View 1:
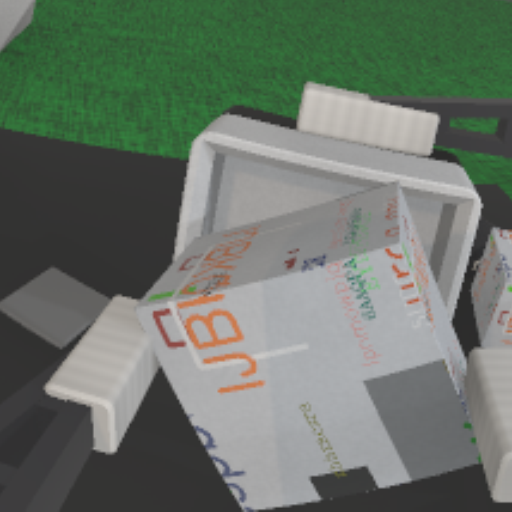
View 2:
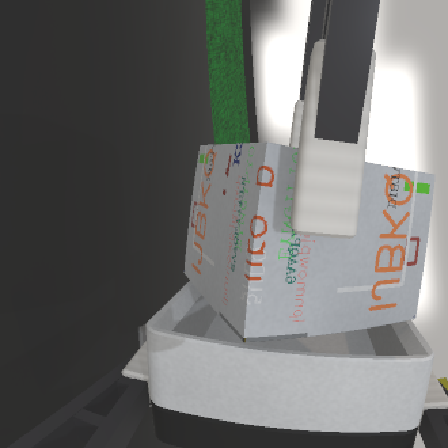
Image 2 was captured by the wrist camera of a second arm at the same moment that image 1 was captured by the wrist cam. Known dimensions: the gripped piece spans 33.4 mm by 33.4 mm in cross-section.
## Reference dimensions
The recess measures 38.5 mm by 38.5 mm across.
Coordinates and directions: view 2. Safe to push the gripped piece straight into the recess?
Not yet. Swing the gripped piece's back end 3 degrees towards the camera, pivoting on its leading end. Roll it 31 degrees clockwise, as seen from its back end. Shift the gripped piece 3.2 mm away from the camera. Then push it straight in.
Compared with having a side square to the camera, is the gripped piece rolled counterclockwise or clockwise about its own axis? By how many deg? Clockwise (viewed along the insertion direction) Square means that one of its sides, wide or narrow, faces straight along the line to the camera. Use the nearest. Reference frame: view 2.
31 degrees counterclockwise
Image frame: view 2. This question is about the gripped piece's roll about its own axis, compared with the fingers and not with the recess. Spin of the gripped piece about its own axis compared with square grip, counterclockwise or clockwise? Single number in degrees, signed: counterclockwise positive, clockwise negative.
27
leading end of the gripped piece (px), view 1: (331, 305)
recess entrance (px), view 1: (312, 294)
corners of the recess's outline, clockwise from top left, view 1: (212, 155), (459, 209), (406, 406), (181, 360)
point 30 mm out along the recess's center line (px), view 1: (296, 402)
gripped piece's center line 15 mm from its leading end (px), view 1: (322, 350)
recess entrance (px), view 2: (293, 301)
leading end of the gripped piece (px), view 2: (290, 300)
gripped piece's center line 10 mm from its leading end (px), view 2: (296, 250)
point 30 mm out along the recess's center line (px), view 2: (309, 153)
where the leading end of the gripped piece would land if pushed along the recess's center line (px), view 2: (290, 307)
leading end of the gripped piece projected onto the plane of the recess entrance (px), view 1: (331, 301)
